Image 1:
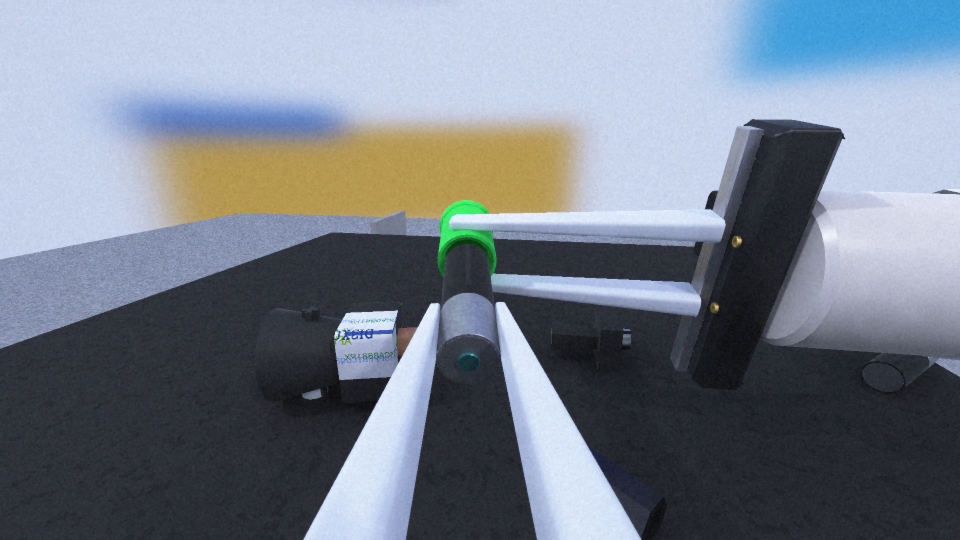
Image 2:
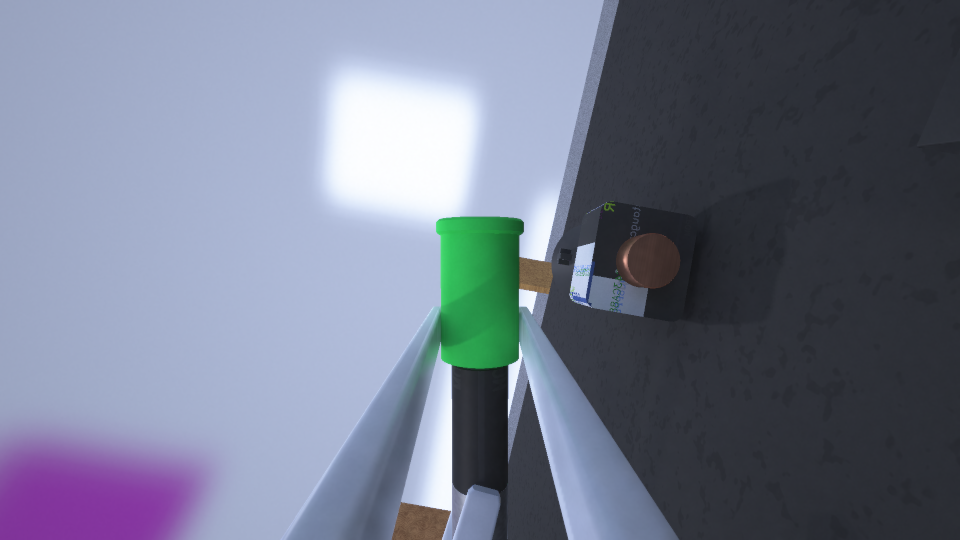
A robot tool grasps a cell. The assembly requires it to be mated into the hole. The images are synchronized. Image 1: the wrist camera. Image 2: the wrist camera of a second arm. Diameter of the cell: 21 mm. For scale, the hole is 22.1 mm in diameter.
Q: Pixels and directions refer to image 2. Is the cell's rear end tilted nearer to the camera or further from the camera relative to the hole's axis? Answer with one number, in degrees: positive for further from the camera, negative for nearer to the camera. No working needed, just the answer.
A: 0.0
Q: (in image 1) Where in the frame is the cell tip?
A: [467, 263]
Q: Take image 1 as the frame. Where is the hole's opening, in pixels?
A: [467, 262]
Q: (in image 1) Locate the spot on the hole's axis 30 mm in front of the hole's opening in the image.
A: [467, 293]
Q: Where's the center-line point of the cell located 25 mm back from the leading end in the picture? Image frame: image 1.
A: [467, 289]
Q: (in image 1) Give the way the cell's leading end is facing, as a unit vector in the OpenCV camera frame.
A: [-0.04, -0.46, 0.89]
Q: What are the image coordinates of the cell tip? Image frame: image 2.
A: [479, 361]
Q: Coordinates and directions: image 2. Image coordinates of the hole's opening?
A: [480, 356]
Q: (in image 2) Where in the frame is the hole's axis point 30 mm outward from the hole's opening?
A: [480, 436]
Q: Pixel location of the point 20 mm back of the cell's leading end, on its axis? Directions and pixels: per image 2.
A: [479, 414]
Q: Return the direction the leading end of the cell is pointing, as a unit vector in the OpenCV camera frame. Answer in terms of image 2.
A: [0.00, -1.00, -0.05]
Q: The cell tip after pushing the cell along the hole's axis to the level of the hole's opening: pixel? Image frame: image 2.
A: [479, 356]
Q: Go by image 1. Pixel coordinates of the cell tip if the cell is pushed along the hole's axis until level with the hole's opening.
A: [467, 262]
